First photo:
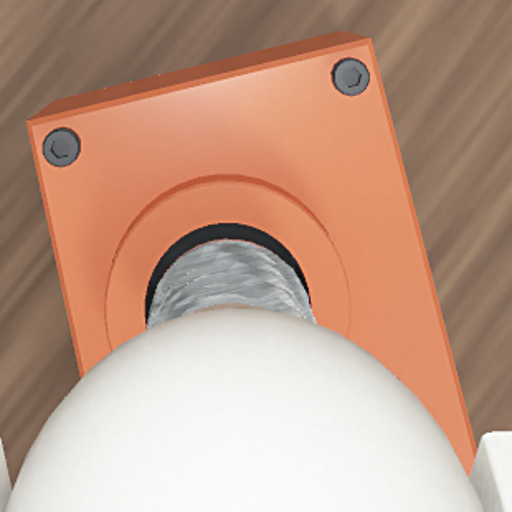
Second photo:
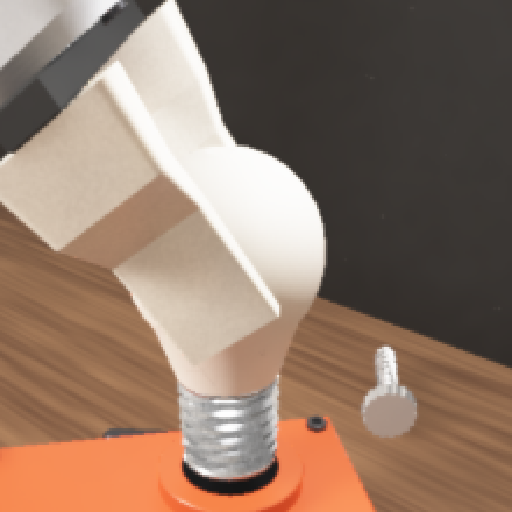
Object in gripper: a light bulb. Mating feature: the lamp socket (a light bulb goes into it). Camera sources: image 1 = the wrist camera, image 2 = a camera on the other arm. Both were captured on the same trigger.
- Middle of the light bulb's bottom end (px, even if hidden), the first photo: (229, 318)
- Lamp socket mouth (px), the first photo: (227, 308)
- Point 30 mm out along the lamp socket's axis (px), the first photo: (237, 402)
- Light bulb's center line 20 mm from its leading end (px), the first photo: (233, 384)
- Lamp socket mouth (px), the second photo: (230, 464)
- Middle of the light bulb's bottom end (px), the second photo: (230, 454)
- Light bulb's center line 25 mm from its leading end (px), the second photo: (227, 372)
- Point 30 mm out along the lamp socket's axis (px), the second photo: (231, 369)
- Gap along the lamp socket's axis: 4 mm
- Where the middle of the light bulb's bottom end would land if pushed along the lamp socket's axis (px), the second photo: (230, 465)
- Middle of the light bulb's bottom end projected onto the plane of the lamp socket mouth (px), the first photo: (228, 308)
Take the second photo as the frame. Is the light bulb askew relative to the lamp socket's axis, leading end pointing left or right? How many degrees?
Right, 2.2°
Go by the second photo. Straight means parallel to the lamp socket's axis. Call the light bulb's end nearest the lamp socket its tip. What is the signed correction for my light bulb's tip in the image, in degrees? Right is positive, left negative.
-2.2°
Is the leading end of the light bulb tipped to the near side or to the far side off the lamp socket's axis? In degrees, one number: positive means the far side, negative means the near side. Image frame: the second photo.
-1.3
